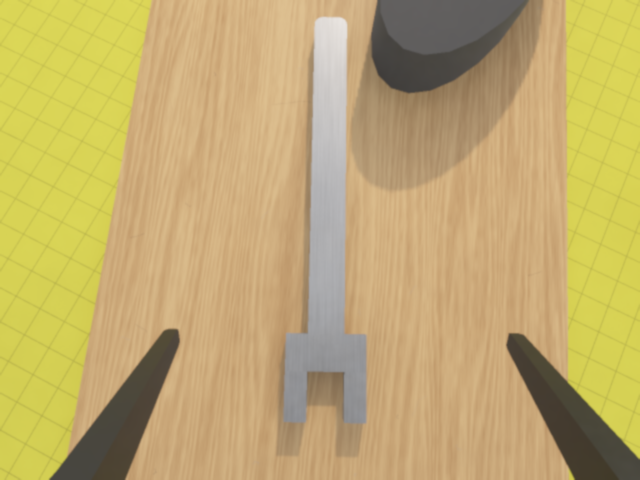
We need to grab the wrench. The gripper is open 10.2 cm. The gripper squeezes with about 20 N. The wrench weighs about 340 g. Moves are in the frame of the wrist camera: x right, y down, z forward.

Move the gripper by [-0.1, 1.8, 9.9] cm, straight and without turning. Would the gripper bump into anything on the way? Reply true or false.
true

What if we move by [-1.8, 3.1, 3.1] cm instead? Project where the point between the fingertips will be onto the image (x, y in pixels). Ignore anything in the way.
[291, 400]

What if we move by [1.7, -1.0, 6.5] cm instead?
[372, 284]
